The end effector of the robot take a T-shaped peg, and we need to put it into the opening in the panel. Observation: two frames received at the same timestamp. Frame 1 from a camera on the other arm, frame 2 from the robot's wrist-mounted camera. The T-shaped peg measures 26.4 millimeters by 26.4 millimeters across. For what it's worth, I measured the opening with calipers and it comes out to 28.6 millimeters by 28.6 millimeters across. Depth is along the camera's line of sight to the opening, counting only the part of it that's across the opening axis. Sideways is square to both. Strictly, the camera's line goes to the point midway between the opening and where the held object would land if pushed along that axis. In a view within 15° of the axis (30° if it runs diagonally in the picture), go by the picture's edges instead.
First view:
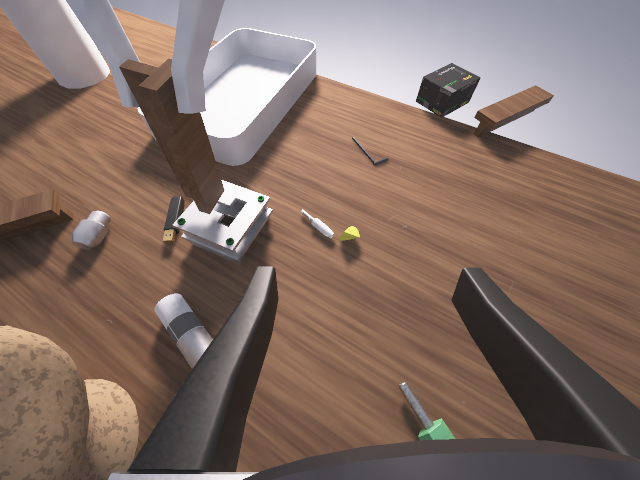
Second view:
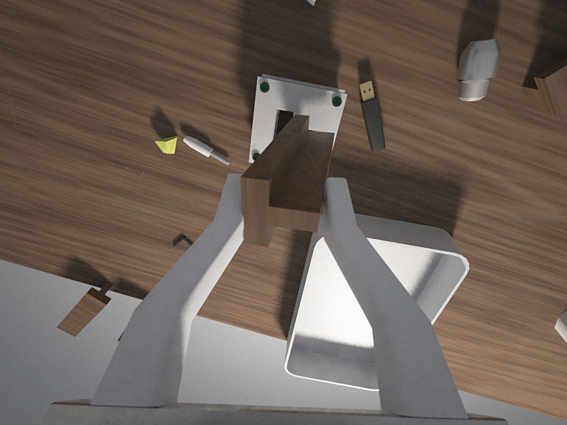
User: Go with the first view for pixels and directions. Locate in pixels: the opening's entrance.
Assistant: (223, 208)
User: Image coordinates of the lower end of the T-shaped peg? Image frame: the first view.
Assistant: (202, 197)
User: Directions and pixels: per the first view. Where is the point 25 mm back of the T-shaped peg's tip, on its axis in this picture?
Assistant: (193, 176)
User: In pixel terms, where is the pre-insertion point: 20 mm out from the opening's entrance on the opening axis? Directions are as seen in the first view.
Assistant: (216, 193)
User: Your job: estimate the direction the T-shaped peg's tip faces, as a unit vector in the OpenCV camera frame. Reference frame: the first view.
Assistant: [-0.09, 0.49, 0.87]
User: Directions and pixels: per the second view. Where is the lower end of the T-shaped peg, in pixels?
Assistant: (313, 136)
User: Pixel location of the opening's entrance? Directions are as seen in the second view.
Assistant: (293, 133)
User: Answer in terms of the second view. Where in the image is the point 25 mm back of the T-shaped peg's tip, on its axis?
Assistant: (308, 148)
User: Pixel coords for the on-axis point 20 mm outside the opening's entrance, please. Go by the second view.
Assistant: (291, 142)
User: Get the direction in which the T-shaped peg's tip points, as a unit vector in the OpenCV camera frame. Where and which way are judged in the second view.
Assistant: [0.20, -0.50, 0.84]
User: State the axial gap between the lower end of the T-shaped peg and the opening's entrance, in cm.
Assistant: 1.27
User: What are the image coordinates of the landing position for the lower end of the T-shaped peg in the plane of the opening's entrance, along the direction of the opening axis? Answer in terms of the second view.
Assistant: (313, 131)
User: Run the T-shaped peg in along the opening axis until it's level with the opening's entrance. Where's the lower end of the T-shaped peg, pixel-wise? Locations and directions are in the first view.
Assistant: (207, 207)
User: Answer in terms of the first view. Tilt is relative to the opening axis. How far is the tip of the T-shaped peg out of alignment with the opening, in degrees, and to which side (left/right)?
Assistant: 3.4 degrees, left
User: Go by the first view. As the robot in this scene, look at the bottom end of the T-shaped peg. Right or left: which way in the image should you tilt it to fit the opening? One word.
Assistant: right
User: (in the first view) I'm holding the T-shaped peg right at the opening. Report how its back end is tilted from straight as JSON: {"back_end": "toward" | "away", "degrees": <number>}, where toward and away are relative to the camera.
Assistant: {"back_end": "toward", "degrees": 4.8}
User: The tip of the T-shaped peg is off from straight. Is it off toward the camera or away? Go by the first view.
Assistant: away
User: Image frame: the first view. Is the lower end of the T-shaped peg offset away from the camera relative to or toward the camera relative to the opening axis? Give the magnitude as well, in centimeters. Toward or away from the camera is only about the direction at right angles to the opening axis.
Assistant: 0.85 cm away
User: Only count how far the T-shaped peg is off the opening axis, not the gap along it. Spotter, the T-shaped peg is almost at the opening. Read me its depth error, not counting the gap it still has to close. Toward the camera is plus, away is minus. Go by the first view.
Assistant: -8.5 mm
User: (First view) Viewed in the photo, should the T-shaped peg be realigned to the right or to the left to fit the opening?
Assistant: Right
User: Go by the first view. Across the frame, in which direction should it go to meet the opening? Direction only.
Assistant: right
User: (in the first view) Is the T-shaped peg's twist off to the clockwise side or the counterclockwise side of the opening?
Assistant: counterclockwise
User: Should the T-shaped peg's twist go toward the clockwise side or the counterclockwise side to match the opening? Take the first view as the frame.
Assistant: clockwise
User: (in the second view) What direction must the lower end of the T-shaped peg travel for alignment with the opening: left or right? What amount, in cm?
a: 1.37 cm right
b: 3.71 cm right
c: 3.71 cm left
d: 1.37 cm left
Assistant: d
